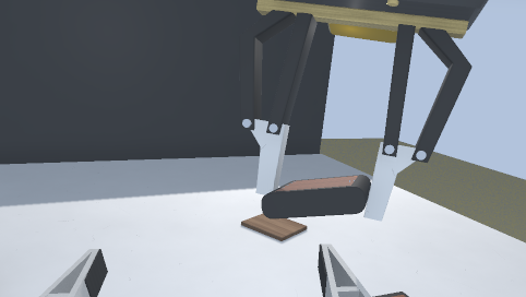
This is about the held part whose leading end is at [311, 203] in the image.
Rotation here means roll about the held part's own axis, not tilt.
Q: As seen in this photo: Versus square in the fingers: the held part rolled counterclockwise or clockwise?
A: counterclockwise

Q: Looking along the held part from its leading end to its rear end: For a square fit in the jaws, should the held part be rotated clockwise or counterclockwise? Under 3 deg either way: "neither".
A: clockwise

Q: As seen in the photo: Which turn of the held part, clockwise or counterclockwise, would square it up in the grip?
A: clockwise

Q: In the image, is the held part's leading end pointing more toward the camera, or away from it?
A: toward

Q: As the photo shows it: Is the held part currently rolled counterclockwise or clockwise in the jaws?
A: counterclockwise
